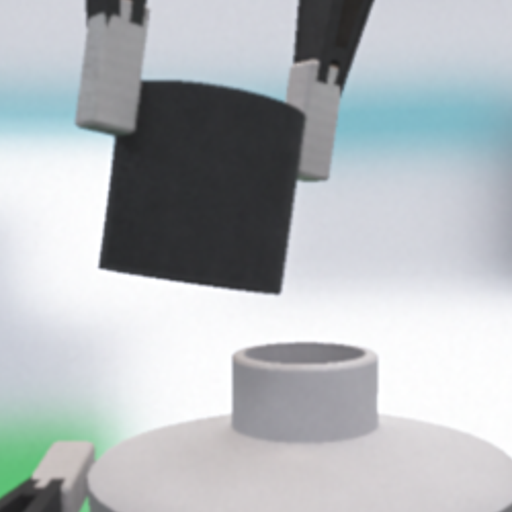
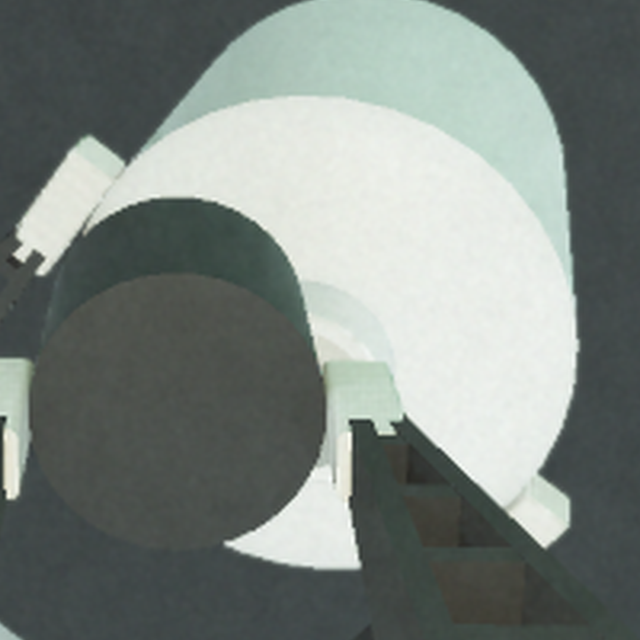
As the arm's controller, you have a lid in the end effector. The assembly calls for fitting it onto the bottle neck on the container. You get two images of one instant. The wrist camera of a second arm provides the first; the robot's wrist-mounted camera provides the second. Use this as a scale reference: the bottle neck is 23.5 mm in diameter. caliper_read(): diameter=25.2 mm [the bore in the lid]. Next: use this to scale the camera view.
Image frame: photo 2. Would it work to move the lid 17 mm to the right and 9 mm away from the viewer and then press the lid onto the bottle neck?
Not yet. Tilt the lid's rear end 10 degrees to the left and 7 degrees away from the viewer, pivoting on its leading end. Then make that move, and slide it straight on.
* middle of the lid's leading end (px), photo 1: (189, 282)
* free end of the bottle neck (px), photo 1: (304, 352)
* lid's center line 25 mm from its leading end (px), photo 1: (210, 127)
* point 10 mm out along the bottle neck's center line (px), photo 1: (304, 289)
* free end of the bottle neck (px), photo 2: (292, 400)
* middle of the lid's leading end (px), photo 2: (176, 318)
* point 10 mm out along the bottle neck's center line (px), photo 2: (280, 436)
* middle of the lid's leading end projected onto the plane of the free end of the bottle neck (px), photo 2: (194, 286)
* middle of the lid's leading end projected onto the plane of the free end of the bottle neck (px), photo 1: (191, 348)

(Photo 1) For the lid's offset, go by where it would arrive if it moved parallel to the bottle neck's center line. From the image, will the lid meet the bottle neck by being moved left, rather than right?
No

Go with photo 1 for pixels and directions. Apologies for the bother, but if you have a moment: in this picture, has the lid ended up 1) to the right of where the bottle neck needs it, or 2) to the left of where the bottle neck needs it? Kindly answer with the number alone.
2
